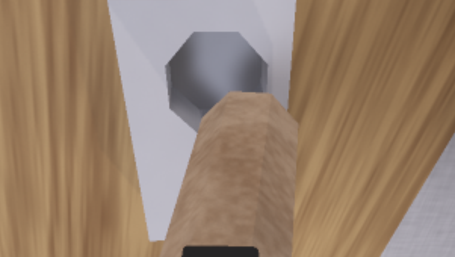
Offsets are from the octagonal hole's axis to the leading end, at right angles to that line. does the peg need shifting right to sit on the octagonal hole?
no
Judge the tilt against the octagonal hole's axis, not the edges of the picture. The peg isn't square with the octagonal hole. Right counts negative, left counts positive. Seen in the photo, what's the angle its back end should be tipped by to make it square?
-10°
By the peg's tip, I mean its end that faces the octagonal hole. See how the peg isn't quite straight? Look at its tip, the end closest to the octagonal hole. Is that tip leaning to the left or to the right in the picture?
Right
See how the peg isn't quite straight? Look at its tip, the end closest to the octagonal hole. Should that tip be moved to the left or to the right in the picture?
Left
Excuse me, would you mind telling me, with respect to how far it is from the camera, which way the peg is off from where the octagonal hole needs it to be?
Too far from the camera
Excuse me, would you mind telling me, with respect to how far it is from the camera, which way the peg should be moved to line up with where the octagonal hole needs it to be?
Nearer the camera
